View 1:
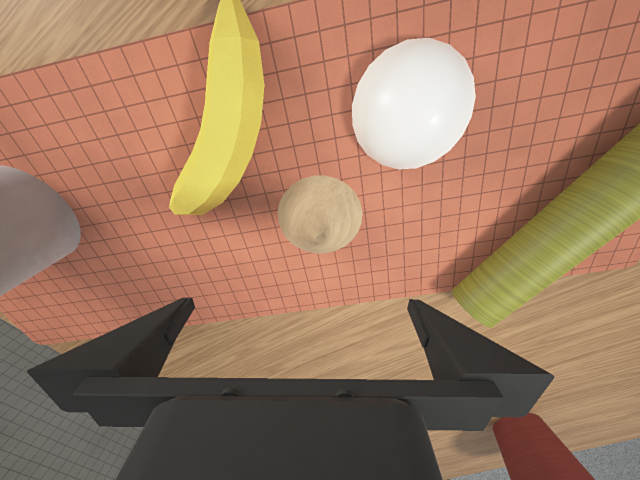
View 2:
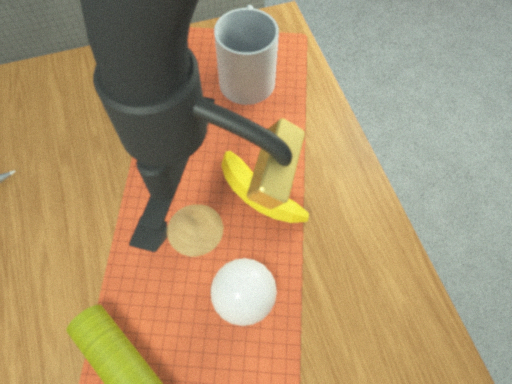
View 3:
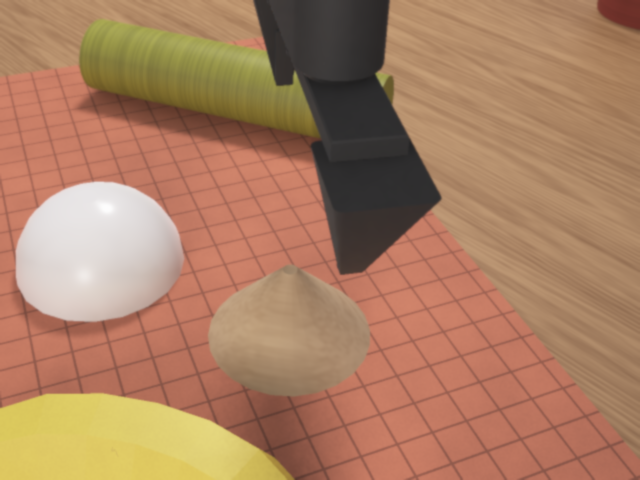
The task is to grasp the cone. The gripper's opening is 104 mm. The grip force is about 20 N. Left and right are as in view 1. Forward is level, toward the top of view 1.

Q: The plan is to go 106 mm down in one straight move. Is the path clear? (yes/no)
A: no
